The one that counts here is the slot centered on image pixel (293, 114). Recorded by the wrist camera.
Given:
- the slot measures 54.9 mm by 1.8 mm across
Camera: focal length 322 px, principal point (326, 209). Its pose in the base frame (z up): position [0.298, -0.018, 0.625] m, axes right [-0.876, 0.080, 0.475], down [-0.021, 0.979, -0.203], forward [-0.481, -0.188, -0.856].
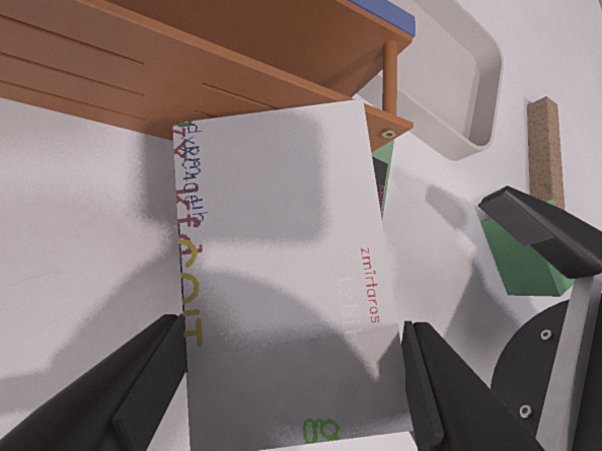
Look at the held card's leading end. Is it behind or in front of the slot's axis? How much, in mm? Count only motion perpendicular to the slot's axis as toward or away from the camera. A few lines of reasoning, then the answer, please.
Leading end at (267, 111), slot at (293, 114)
Gap along the axis ≈ 5.2 mm
Pushed straight in, it lands at (269, 95)
Its miss has a component of 15.2 px toward the viewer
Scale that way ≈ 1.85 px/mm
Offset = 15.2 / 1.85 = 8.2 mm
So: in front, 8.2 mm

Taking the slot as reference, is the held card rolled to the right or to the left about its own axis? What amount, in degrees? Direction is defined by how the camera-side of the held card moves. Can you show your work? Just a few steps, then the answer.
Across its leading end, its midline runs from (178, 123) to (357, 99)
Matched to the slot, that would run from (167, 99) to (344, 120)
So it's rolled about 30° to the left
So: left, 30°

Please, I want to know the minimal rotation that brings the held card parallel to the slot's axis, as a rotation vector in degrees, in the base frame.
[0, 0, -12]

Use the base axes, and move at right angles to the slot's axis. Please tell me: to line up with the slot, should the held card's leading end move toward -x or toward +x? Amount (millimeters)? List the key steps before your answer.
Move to the right ≈ 7.6 mm, along [-0.94, 0.15, 0.30]
Move away from the viewer ≈ 8.2 mm, along [-0.29, 0.05, -0.95]
x: 7.6 × -0.94 + 8.2 × -0.29 = -9.5 mm
So: -x, 9.5 mm

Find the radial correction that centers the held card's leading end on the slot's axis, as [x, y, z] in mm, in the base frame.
[-9.6, 1.6, -5.6]

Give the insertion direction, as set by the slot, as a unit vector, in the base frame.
[-0.16, -0.99, 0.00]

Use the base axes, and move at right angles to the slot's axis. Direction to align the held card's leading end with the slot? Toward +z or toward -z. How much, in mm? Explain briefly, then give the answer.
Move to the right ≈ 7.6 mm, along [-0.94, 0.15, 0.30]
Move away from the viewer ≈ 8.2 mm, along [-0.29, 0.05, -0.95]
z: 7.6 × 0.3 + 8.2 × -0.95 = -5.5 mm
So: -z, 5.5 mm

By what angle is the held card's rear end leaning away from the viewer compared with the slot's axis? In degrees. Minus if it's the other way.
4

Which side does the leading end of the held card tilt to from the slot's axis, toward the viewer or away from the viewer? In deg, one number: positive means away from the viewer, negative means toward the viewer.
-4

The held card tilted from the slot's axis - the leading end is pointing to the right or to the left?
left

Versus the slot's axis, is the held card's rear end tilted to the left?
no
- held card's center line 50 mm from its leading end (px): (286, 291)
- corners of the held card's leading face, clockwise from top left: (177, 122), (357, 99), (357, 100), (179, 123)
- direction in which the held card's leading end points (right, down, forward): [-0.13, -0.98, 0.16]
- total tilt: 12°
